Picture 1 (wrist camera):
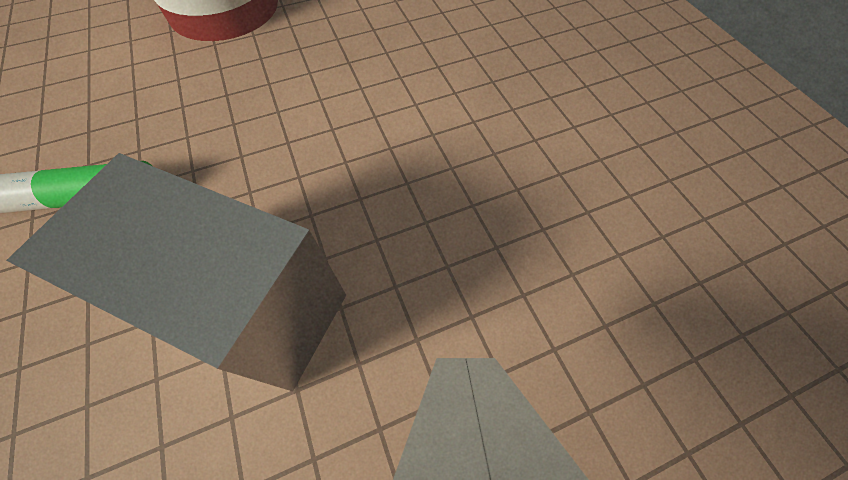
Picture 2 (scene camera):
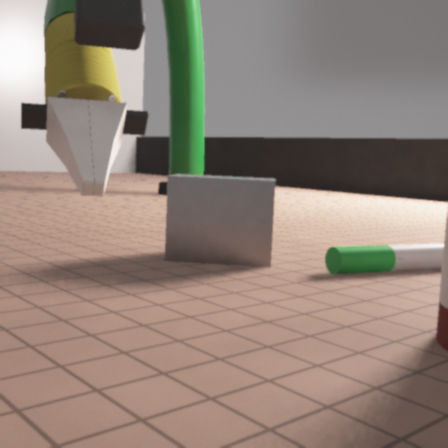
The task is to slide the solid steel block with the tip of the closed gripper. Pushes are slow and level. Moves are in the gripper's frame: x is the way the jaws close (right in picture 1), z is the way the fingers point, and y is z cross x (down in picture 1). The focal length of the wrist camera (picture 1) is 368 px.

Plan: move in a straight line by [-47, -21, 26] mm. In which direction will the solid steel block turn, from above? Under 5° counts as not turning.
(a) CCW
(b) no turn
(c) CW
a
